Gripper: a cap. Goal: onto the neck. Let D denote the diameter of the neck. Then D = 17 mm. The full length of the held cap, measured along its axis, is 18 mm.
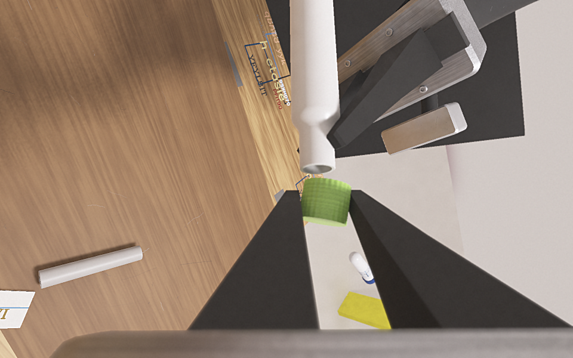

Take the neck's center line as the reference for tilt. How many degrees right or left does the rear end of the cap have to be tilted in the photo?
11° right.
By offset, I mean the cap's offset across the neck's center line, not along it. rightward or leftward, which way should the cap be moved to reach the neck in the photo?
leftward
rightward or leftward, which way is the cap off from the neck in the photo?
rightward
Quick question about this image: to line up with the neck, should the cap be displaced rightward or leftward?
It should be displaced leftward.
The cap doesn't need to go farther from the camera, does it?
No, it doesn't.
